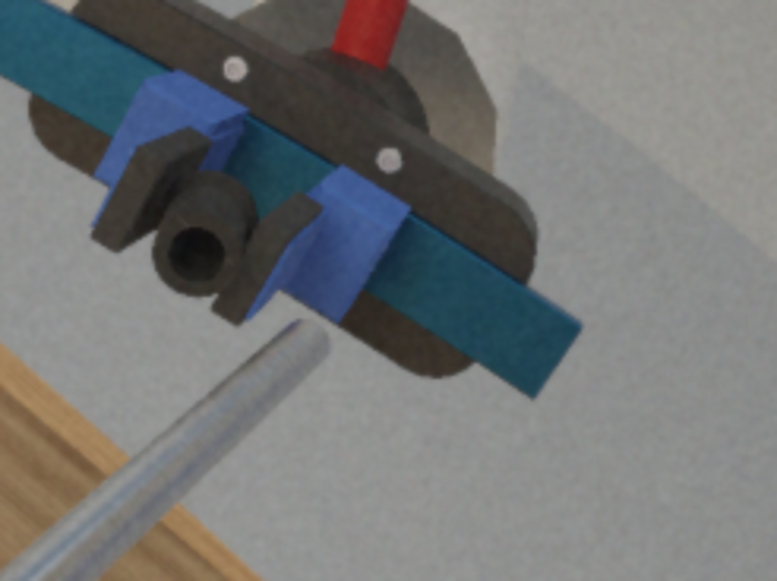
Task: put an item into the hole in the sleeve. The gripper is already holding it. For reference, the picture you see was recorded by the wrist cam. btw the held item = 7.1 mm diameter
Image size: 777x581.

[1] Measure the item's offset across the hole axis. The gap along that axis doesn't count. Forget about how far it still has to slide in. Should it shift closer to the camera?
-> Yes

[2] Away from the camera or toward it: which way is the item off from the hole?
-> away

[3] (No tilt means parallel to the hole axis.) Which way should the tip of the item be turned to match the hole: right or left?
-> Left

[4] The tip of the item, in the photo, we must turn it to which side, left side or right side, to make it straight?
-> left

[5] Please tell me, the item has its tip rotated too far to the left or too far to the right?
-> Too far to the right.

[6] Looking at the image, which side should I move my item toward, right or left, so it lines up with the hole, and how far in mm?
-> Left, 17.5 mm

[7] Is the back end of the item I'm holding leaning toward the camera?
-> No.

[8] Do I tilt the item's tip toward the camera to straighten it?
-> No.
